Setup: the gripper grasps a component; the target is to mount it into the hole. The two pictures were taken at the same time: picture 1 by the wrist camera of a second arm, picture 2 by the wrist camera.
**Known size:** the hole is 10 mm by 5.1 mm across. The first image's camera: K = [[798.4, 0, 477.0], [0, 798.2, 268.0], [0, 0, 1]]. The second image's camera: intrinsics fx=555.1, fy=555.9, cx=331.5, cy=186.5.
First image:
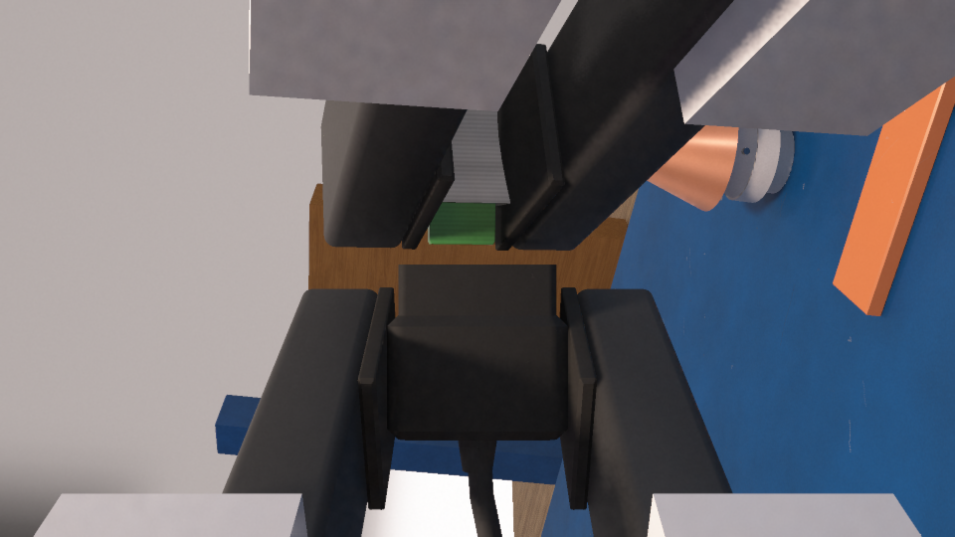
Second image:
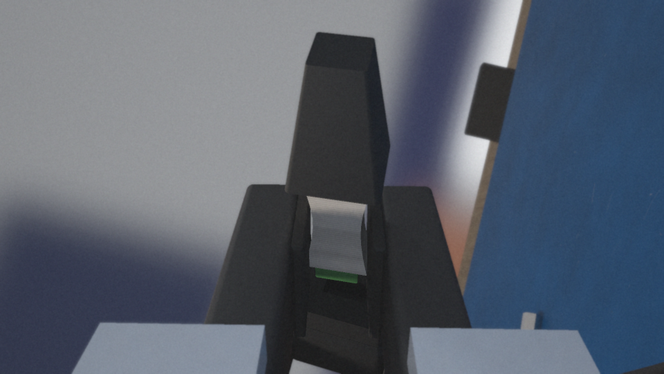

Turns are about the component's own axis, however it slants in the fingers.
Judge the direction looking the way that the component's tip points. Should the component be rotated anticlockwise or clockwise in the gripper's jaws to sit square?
Anticlockwise

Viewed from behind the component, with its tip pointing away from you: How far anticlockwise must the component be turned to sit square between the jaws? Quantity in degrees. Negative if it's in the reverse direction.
9.6

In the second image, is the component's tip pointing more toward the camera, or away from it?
Away
